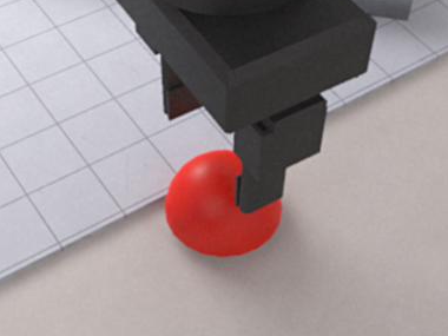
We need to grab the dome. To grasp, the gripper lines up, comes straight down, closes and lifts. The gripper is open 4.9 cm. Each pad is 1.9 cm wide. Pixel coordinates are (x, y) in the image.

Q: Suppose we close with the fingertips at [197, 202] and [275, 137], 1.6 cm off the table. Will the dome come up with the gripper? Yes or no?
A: No
